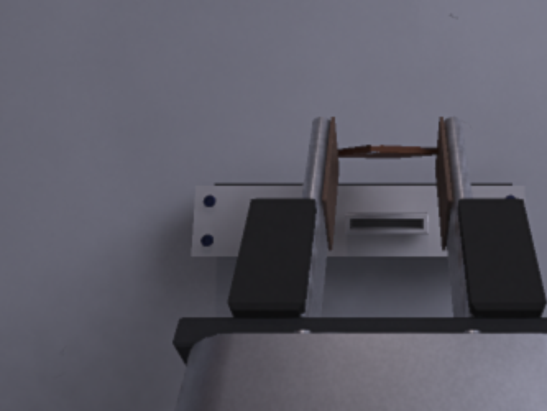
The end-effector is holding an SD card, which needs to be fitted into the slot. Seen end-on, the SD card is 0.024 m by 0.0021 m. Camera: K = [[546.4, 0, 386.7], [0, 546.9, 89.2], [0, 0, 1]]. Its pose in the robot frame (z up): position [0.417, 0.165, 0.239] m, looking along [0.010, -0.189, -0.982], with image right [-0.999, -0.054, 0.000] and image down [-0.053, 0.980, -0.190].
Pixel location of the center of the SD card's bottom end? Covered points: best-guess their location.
(359, 154)
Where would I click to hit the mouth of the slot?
(386, 224)
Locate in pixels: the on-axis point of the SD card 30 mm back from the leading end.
(405, 150)
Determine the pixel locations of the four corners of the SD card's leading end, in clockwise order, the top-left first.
(326, 150), (390, 152), (390, 159), (326, 157)
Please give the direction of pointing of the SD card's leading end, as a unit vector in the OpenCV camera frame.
[-0.48, 0.15, 0.87]
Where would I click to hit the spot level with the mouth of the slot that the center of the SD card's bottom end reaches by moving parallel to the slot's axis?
(360, 156)
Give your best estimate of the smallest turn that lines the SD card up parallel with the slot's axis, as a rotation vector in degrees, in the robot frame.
[0, 29, 0]
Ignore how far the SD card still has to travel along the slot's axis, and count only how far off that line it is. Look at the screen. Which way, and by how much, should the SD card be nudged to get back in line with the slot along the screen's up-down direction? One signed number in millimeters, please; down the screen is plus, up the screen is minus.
+22.9 mm
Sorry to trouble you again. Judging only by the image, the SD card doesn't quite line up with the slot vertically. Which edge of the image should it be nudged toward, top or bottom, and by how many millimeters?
Bottom, 22.9 mm
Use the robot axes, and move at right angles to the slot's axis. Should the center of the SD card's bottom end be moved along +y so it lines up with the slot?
Yes
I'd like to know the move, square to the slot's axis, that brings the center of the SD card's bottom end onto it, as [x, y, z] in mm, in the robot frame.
[-10.4, 22.4, 0.0]
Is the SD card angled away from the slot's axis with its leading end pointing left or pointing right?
Left
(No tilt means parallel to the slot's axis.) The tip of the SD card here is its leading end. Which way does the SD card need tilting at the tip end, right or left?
Right
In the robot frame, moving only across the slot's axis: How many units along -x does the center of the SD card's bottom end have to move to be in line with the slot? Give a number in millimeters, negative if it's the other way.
+10.4
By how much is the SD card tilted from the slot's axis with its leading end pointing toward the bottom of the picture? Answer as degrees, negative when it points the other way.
-1
